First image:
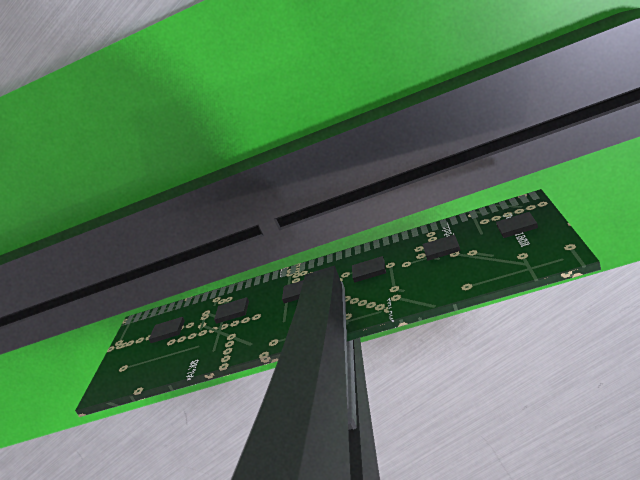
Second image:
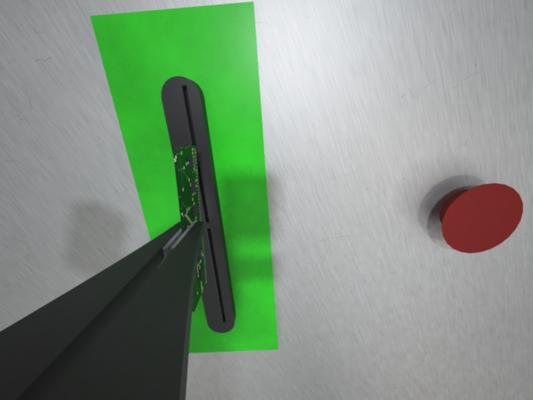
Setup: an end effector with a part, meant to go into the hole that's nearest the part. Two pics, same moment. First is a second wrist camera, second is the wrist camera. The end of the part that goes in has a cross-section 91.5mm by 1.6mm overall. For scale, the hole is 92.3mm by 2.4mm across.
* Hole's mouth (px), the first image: x=463, y=157
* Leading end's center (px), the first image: x=323, y=259
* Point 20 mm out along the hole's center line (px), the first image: x=475, y=192
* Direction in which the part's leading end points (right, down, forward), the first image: [0.02, -0.44, 0.90]
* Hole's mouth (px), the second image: x=196, y=161
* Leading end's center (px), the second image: x=200, y=218
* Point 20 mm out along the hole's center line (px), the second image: x=187, y=167
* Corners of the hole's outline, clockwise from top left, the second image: x=182, y=88, x=186, y=88, x=208, y=220, x=205, y=221
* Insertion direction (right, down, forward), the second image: [0.01, -0.34, 0.94]
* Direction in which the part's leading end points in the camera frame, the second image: [0.00, -0.27, 0.96]
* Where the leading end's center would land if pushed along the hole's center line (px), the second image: x=208, y=206
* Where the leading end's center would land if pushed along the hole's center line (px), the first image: x=330, y=217
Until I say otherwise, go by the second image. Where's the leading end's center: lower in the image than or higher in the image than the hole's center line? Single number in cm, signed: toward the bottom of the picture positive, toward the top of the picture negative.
3.32
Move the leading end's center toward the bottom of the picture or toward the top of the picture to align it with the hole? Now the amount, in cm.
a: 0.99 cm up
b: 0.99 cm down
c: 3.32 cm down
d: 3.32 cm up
d
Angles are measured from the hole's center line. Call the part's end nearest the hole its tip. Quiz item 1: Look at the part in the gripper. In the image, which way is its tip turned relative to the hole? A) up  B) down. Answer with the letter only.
B
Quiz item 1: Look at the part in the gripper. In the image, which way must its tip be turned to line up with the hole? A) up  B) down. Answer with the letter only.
A
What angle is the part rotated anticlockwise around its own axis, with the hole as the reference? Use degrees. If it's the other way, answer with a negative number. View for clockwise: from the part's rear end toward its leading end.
-4
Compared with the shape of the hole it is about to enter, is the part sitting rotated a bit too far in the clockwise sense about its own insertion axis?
Yes
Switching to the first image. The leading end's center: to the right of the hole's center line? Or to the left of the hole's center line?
Left
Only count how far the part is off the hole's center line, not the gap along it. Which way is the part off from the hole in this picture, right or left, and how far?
Left, 30.8 mm
